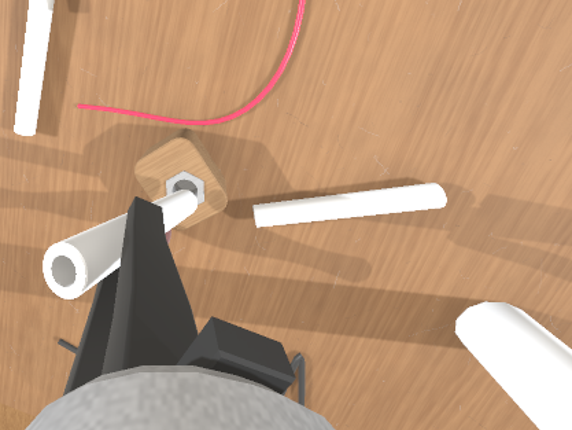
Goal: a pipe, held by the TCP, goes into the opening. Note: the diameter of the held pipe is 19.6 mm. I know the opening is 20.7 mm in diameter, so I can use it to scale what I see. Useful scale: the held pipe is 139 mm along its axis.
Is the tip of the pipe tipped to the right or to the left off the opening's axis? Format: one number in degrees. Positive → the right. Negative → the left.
15
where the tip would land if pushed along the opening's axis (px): (186, 193)
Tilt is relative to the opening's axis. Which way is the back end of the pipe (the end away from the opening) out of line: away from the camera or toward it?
Toward it
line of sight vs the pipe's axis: 20°
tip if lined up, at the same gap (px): (182, 200)
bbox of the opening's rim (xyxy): [172, 179, 197, 203]
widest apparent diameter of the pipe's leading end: 26 px
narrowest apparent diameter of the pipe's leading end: 24 px
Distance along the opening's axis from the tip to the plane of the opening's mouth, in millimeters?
Hard to tell at this size: probably 0 to 21 mm. A closer look would help.
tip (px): (184, 202)
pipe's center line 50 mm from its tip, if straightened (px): (177, 237)
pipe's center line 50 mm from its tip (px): (159, 216)
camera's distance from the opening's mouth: 25.3 cm
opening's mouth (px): (184, 191)
